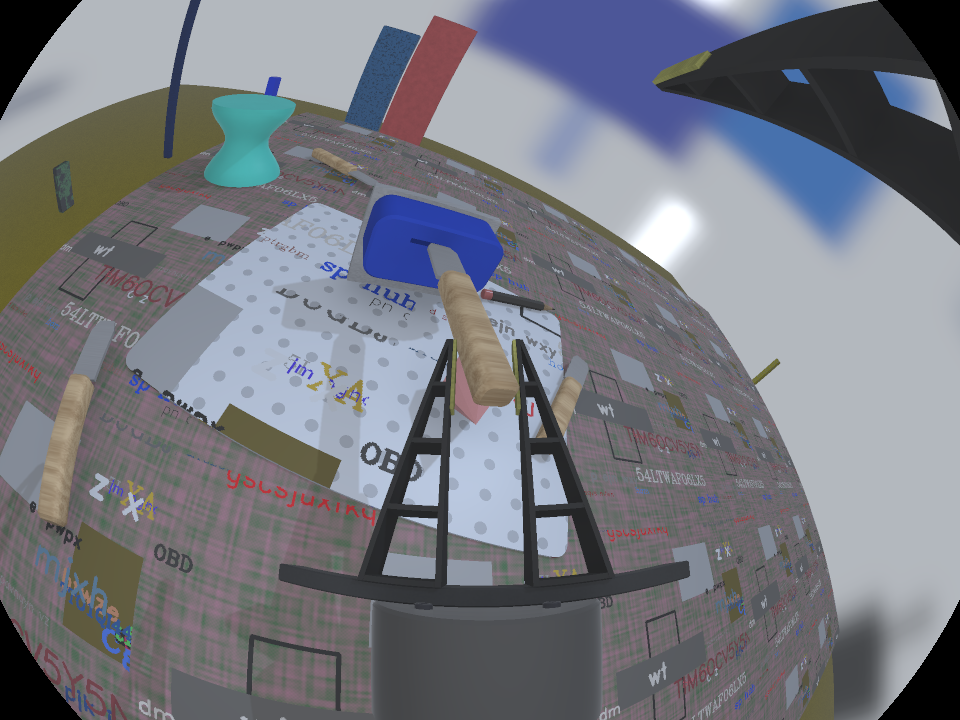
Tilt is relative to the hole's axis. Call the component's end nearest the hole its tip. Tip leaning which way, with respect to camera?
Away from the camera.
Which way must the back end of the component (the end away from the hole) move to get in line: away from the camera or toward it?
Away from the camera
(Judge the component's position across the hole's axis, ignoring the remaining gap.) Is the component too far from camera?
Yes
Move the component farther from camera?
No
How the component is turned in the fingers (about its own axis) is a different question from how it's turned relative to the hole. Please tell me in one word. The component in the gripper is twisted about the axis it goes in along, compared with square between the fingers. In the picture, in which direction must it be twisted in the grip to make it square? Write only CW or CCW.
CCW
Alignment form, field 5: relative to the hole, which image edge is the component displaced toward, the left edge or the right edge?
Right edge
